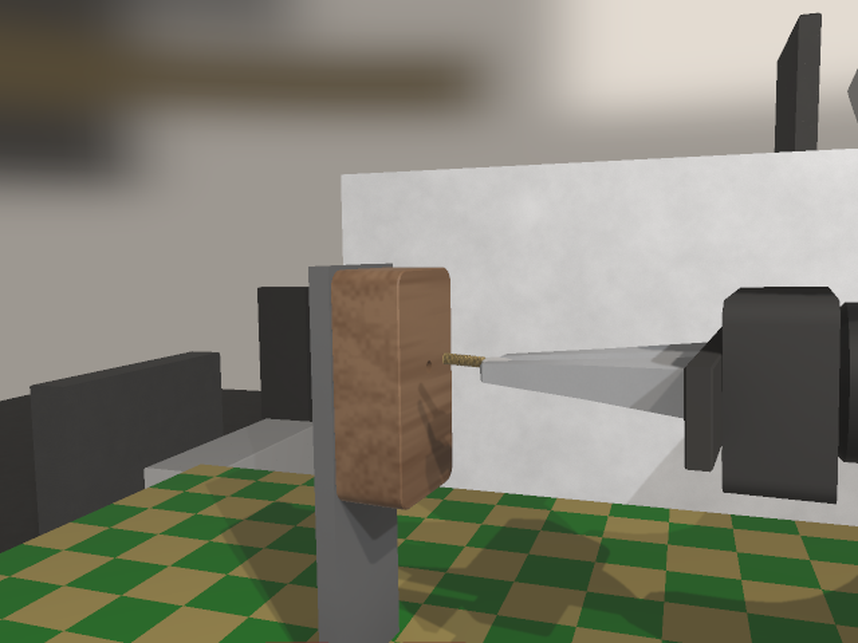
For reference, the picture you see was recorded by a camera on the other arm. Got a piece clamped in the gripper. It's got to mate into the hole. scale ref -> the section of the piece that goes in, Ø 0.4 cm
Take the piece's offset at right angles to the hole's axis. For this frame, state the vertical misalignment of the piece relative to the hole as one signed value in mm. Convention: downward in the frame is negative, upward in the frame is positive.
+3.4 mm
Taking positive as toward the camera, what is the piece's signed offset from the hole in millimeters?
+23.3 mm
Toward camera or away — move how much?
23.3 mm away from the camera.
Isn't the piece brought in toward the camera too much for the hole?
Yes
